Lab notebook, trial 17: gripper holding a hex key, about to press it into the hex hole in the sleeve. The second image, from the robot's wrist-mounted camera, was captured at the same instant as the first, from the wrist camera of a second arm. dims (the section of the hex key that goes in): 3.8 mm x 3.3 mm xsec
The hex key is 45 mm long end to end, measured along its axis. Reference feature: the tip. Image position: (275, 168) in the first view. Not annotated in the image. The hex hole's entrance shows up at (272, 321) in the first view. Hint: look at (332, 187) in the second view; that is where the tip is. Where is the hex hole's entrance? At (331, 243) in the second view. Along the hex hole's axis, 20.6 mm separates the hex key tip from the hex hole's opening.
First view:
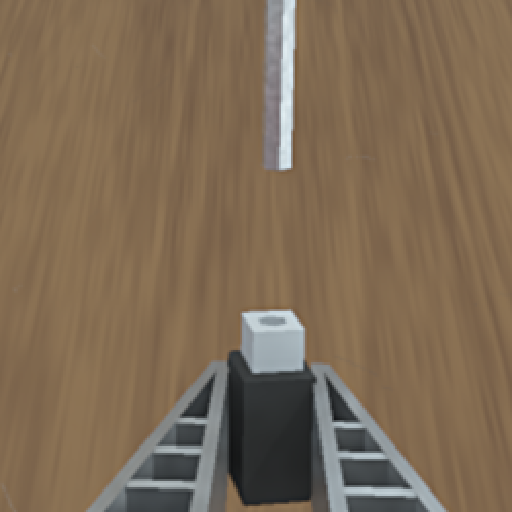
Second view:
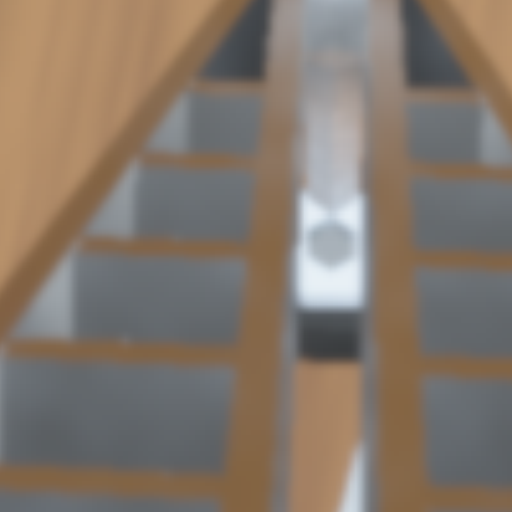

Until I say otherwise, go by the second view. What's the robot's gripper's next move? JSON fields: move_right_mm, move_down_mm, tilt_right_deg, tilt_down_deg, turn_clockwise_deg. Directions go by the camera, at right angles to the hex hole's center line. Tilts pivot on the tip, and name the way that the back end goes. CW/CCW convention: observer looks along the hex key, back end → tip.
{"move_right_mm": 0.0, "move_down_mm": -0.1, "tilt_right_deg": 0, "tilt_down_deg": 0, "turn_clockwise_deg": 0}
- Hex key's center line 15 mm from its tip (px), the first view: (278, 51)
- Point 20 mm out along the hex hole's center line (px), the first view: (275, 172)
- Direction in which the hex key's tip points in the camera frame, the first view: [0.00, 0.98, 0.22]
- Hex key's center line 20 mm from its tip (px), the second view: (333, 119)
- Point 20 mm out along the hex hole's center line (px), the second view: (331, 188)
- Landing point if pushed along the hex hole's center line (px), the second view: (331, 244)
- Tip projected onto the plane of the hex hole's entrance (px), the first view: (272, 321)
